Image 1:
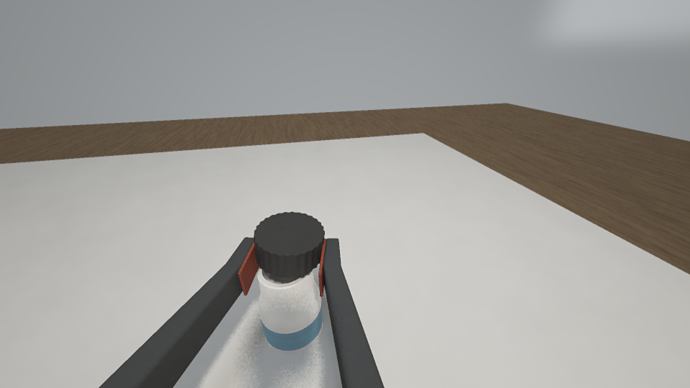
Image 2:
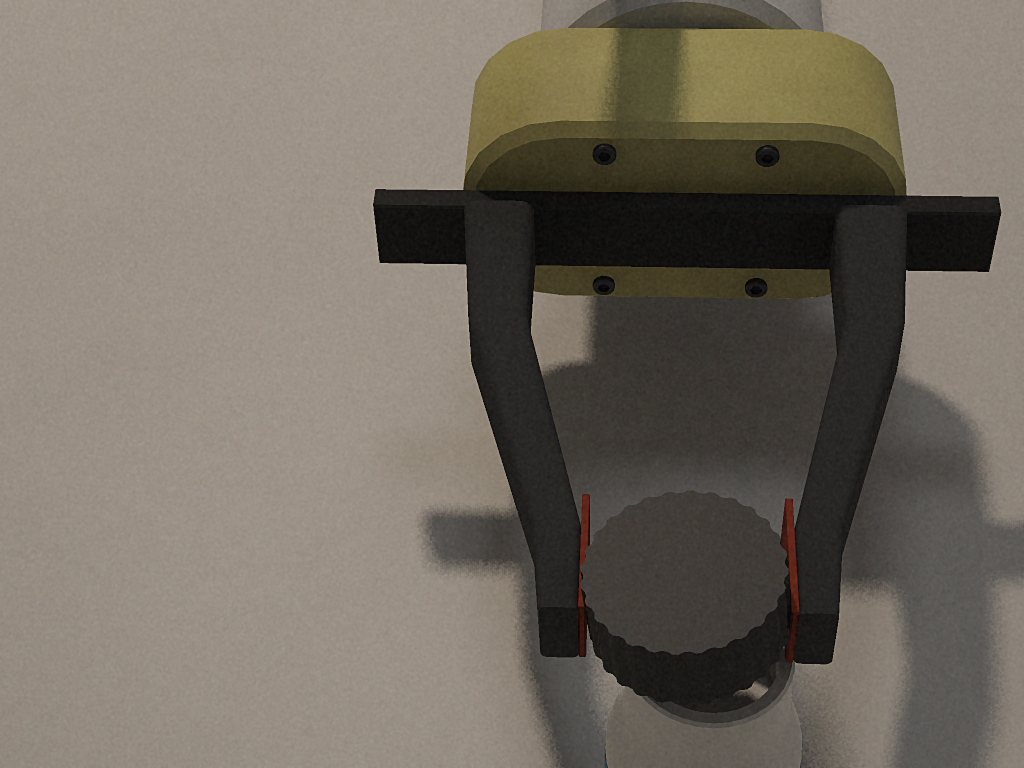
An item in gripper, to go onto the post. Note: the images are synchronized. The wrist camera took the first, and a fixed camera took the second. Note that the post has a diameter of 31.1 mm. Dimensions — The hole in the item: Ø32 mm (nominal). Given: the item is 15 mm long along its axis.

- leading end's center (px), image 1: (290, 252)
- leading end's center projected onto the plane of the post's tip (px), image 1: (292, 266)
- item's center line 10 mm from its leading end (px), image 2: (685, 586)
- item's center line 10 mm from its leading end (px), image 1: (290, 238)
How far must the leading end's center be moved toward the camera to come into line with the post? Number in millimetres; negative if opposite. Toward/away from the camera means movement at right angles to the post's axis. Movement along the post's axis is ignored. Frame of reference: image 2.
-0.5
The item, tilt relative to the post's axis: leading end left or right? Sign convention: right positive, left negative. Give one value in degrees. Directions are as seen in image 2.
6
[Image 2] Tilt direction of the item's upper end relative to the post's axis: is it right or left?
left
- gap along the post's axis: 10.4 mm
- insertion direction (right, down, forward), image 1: [0.01, 0.88, 0.48]
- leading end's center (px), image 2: (689, 620)
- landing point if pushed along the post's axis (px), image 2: (687, 654)
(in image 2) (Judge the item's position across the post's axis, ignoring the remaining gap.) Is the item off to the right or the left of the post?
It's off to the left.
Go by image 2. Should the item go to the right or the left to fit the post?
It should go to the right.
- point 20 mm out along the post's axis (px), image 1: (280, 238)
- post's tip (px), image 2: (710, 653)
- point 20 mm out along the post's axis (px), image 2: (715, 588)
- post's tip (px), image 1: (285, 266)
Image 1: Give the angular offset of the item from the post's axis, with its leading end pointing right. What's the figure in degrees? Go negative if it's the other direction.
-6
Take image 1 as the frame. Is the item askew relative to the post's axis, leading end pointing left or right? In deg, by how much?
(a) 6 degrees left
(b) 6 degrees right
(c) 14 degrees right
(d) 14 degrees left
a
